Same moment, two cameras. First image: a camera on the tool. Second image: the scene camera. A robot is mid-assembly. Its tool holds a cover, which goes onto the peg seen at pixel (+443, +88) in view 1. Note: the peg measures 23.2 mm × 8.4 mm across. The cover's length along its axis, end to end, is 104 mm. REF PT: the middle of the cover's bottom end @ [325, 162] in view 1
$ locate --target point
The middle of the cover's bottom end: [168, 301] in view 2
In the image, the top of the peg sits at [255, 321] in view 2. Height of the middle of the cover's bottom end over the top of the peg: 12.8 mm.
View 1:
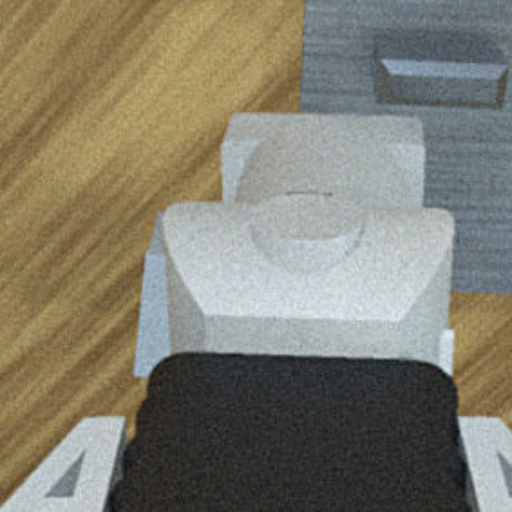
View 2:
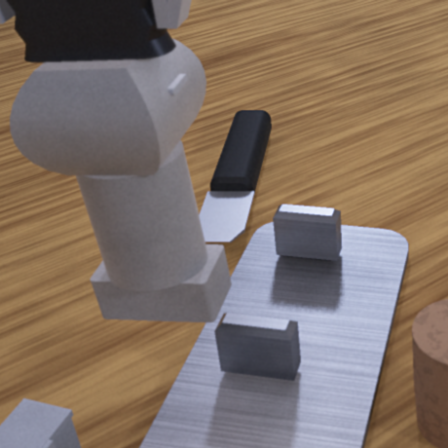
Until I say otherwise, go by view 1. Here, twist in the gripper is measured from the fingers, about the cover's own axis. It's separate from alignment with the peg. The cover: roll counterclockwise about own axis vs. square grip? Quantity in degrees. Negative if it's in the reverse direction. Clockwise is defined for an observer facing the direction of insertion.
0.0

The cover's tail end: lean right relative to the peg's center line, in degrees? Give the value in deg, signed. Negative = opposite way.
-3.6

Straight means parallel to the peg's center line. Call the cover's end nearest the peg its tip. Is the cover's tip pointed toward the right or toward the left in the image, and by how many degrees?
Toward the right, 3.6°

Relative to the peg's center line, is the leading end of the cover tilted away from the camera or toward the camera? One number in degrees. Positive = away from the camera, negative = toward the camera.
1.2

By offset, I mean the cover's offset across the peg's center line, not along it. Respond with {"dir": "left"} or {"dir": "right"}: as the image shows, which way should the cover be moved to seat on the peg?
{"dir": "right"}

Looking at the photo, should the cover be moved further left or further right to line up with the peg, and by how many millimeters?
Further right, 23.0 mm

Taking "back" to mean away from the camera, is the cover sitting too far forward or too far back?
too far back

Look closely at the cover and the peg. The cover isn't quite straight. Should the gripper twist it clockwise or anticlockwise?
clockwise

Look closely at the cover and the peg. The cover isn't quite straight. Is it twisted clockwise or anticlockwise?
anticlockwise

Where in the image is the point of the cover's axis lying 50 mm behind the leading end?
[311, 303]

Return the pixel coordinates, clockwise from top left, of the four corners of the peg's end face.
[391, 74], [498, 78], [495, 102], [389, 97]

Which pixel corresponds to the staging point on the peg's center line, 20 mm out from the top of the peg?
[458, 127]

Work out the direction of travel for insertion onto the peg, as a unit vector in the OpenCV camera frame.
[0.00, -0.43, 0.90]

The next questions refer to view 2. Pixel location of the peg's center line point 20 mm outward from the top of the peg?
[249, 266]

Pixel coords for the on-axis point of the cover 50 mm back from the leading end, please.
[124, 140]

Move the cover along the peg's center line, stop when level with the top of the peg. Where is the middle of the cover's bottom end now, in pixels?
[175, 335]

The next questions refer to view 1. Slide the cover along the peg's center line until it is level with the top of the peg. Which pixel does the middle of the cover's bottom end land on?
[323, 135]

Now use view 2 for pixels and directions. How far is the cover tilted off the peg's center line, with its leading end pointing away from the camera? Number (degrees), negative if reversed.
-1.8

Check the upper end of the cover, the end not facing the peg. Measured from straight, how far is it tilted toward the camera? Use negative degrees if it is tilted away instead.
-1.8°
